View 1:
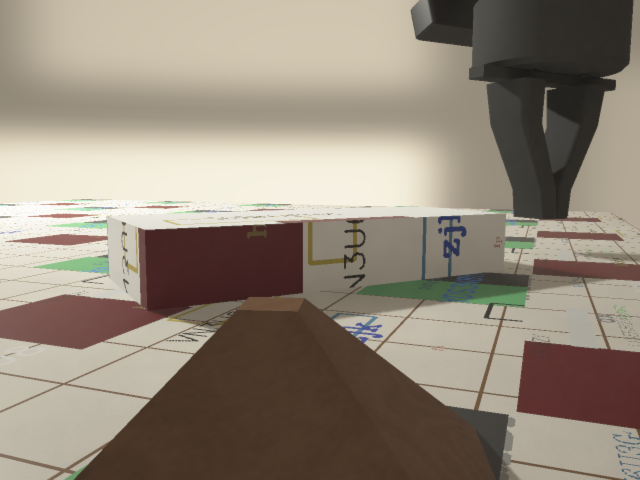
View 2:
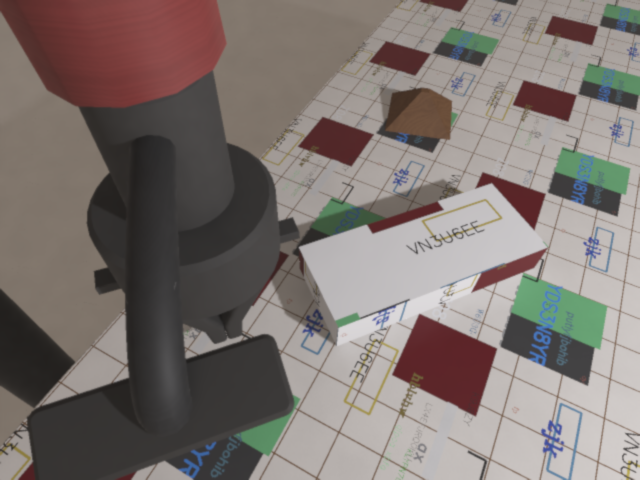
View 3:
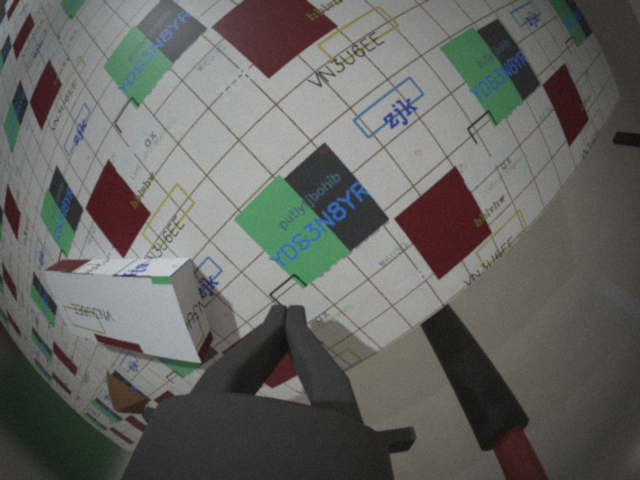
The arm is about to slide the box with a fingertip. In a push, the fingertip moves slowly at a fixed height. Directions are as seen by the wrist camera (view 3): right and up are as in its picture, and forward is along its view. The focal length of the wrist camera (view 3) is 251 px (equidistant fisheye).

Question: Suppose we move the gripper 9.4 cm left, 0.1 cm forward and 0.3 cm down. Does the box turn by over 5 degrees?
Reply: No.

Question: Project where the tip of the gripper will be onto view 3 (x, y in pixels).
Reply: (151, 314)

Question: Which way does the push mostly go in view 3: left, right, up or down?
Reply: left

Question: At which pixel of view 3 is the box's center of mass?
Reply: (112, 304)
